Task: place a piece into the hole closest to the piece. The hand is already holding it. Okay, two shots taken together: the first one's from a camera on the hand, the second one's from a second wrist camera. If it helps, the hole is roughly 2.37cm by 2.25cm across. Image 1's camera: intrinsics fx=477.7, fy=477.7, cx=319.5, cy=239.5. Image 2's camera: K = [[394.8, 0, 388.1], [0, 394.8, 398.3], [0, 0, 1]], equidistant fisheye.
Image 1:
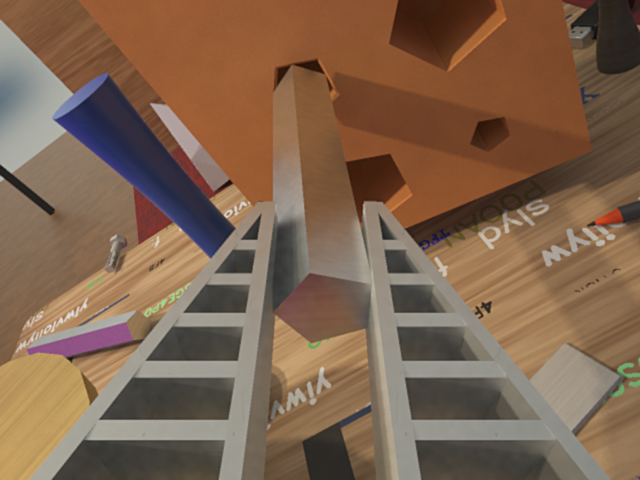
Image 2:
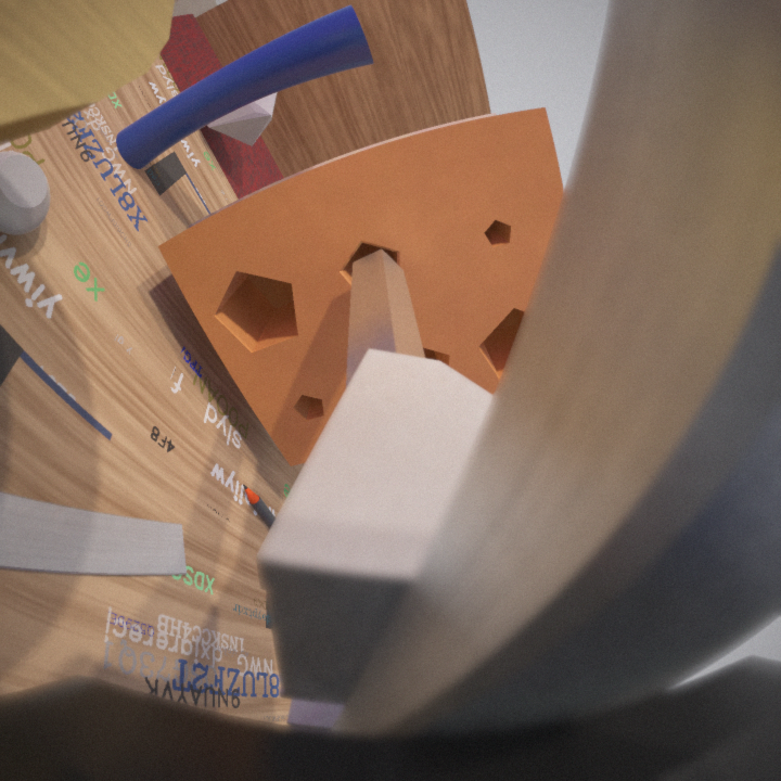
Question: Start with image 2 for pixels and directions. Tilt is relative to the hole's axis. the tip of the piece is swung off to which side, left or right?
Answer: left
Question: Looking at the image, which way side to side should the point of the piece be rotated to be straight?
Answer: Right
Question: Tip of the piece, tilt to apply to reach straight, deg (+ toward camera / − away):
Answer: -3.1°
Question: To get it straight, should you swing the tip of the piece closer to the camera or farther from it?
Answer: farther
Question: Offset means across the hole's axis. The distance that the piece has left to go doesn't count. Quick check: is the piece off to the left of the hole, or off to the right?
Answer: It's off to the right.
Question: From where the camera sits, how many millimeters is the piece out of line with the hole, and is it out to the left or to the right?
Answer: 2 mm, to the right
